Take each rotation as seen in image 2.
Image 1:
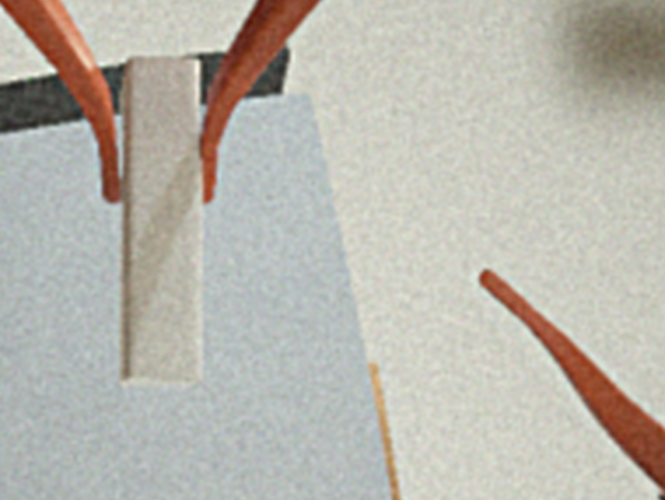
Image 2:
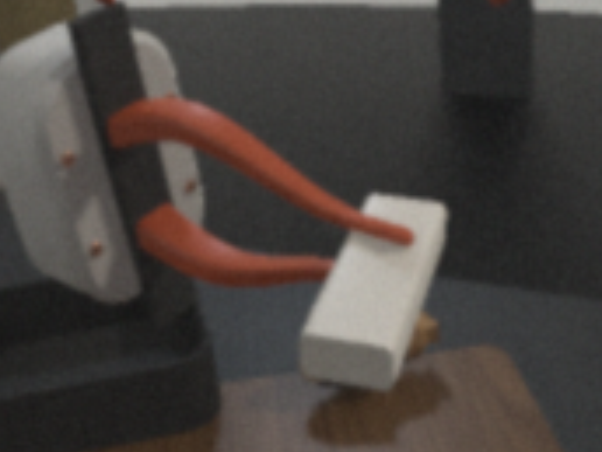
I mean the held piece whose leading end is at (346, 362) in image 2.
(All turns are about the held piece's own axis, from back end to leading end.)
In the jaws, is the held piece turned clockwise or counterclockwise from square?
Clockwise
